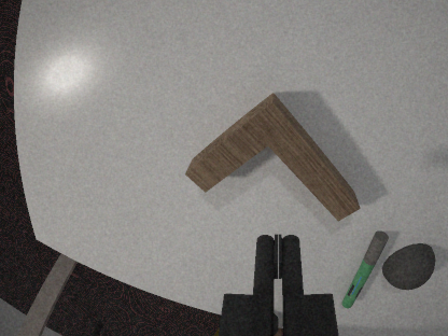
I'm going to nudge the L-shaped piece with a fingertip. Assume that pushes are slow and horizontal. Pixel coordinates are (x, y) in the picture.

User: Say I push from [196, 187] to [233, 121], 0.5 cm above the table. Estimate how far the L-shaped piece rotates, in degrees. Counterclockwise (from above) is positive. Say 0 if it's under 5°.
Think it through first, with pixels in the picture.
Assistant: In the picture, it goes mostly up.
The center of mass is at [279, 158]. Projected to the push's height, it's at [279, 153].
The push's line passes left of the center of mass.
Pushing up, left of the center of mass, turns it clockwise.
Answer: -34
